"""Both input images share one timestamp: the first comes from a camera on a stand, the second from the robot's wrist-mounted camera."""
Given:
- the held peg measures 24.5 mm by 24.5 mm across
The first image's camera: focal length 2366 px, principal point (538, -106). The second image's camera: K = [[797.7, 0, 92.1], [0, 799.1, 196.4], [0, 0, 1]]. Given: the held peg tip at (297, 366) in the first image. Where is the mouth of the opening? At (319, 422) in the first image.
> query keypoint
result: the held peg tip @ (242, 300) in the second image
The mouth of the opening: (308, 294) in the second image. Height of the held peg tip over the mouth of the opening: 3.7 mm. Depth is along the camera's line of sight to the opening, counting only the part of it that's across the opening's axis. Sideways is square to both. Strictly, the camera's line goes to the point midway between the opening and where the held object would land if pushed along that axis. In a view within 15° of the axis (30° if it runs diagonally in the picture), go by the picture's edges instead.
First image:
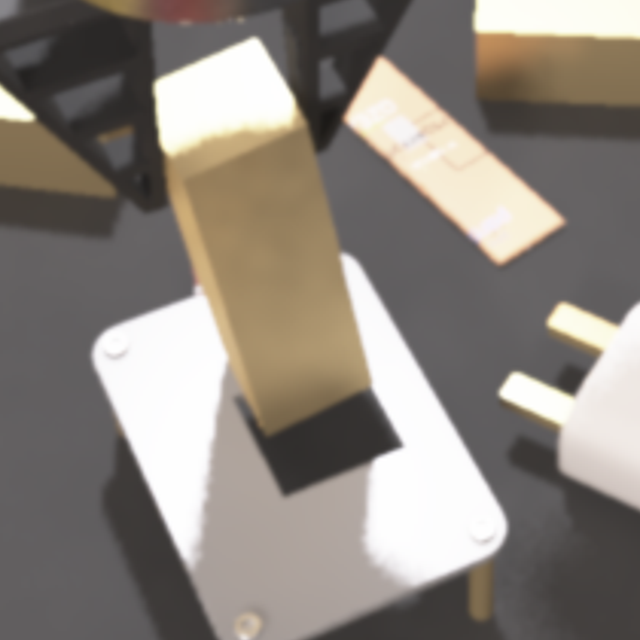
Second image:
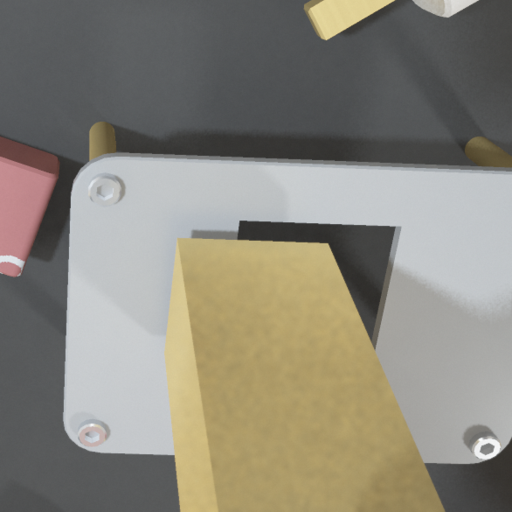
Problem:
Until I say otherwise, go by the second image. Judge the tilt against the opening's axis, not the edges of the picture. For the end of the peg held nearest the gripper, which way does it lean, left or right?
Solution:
left
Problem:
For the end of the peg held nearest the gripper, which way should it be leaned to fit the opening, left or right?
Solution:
right
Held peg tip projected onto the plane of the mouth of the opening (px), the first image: (298, 377)
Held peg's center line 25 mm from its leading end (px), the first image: (276, 295)
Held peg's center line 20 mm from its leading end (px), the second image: (263, 384)
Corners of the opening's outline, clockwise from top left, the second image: (239, 220), (401, 226), (372, 363), (222, 358)
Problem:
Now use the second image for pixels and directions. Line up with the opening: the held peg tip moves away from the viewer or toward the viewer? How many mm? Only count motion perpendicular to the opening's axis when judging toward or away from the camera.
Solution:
Away, 6 mm
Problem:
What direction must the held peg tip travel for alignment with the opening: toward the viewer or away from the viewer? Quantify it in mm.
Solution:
Away, 6 mm
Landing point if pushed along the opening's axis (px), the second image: (238, 289)
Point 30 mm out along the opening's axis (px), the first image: (313, 330)
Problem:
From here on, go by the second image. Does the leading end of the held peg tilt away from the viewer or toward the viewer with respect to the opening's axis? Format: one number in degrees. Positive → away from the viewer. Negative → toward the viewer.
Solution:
-6.7
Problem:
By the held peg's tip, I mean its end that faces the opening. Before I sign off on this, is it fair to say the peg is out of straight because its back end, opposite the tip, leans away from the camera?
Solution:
Yes
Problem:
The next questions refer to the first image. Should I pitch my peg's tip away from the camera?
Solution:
No.
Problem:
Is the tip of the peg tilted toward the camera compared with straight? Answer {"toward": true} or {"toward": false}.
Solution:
{"toward": false}
